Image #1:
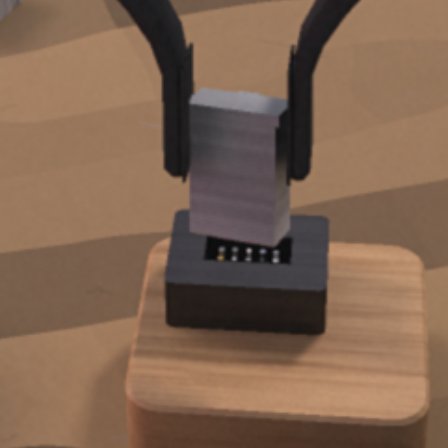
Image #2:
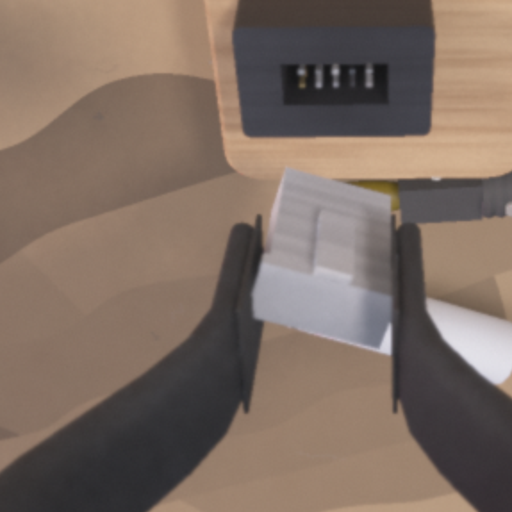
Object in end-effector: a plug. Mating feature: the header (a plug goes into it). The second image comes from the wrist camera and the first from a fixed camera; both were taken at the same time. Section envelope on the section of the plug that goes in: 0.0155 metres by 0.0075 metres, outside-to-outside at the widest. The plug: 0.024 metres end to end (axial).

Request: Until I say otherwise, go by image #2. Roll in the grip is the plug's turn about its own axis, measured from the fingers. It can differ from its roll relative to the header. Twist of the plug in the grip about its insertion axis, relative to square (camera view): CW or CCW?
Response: CW
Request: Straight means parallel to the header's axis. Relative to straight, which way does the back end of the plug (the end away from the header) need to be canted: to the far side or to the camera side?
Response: Far side
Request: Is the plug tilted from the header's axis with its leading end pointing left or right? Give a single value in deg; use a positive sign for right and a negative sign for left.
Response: 2
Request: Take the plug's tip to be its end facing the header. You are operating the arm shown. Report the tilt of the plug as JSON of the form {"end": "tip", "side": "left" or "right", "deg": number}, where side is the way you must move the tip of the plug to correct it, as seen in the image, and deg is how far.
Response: {"end": "tip", "side": "left", "deg": 2}
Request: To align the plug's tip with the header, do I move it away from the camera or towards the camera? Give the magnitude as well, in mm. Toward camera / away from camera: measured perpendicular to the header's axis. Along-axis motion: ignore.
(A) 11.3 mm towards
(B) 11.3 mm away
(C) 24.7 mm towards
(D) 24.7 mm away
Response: A
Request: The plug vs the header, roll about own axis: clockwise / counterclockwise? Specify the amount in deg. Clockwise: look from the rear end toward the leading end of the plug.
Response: clockwise, 18°
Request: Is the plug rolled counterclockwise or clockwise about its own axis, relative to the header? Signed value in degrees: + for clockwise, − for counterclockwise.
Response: 18
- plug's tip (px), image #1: (240, 231)
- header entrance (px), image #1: (248, 248)
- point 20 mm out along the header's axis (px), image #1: (248, 159)
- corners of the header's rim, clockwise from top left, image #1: (207, 232), (292, 237), (290, 264), (203, 260)
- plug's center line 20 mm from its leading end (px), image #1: (239, 122)
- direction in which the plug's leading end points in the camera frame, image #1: [0.02, 0.96, 0.28]
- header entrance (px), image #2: (335, 84)
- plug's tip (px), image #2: (331, 202)
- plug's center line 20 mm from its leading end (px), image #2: (323, 287)
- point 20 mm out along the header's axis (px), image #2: (332, 181)
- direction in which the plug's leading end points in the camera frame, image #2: [0.00, -0.40, 0.92]
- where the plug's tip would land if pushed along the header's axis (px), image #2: (332, 141)
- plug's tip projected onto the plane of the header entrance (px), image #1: (240, 289)
